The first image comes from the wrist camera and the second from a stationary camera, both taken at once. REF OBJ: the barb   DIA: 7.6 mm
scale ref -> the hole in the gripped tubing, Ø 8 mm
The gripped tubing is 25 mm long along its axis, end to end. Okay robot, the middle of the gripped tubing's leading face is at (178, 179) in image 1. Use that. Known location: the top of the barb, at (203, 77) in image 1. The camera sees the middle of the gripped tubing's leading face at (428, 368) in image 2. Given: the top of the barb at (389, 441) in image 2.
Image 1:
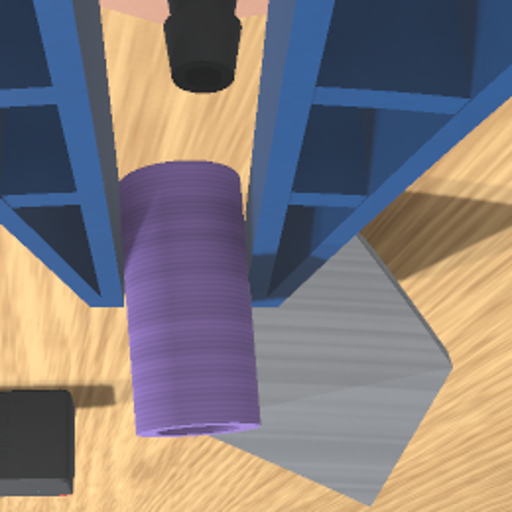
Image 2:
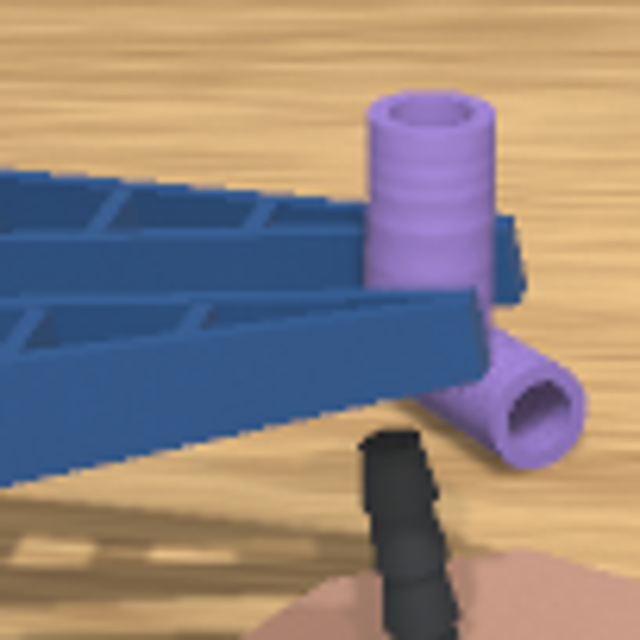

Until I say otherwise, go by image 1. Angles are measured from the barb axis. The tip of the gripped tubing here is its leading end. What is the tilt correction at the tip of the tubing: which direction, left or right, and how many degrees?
Right, 4°

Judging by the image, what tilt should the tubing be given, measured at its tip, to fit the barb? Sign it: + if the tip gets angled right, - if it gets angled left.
4°

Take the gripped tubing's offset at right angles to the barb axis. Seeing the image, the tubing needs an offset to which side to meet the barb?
The right

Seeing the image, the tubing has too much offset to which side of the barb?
The left

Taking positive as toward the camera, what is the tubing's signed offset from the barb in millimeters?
-5.7 mm

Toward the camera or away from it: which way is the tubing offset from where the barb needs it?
Away

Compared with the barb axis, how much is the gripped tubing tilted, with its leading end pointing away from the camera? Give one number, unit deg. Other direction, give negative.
-9

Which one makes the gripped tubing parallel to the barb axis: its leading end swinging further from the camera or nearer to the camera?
Further
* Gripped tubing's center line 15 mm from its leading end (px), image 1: (190, 326)
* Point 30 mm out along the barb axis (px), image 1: (204, 366)
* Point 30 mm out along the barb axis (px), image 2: (336, 149)
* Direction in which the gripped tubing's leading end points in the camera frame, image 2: [-0.03, 0.94, 0.34]
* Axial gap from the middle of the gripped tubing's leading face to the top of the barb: 8.5 mm
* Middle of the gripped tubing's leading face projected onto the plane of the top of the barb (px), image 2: (442, 450)
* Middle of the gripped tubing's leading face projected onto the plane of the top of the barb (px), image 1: (179, 108)

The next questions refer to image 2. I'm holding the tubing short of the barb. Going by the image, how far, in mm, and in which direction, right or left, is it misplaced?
4.7 mm, right

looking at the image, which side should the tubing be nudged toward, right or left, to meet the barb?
left
